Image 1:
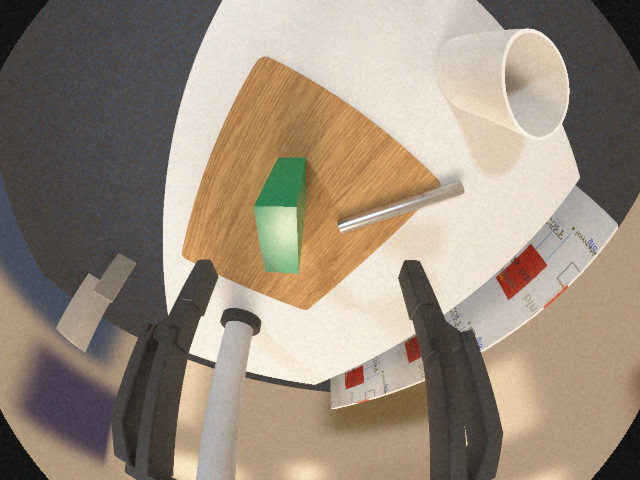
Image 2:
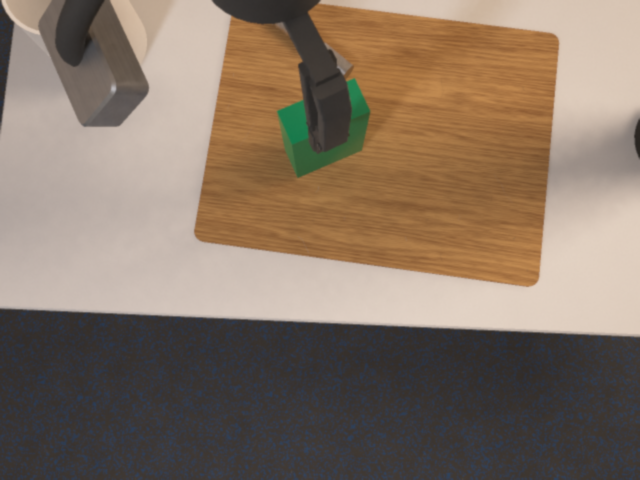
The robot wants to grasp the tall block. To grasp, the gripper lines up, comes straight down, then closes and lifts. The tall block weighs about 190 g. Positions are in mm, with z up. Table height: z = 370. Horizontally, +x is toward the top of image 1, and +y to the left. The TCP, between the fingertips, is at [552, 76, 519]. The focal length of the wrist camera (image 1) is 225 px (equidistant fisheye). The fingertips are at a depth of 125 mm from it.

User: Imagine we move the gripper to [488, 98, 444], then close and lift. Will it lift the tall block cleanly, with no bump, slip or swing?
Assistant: No.

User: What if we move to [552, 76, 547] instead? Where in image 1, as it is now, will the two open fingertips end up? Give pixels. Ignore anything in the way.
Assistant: [200, 306] and [412, 310]

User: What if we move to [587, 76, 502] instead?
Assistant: [208, 203] and [406, 201]
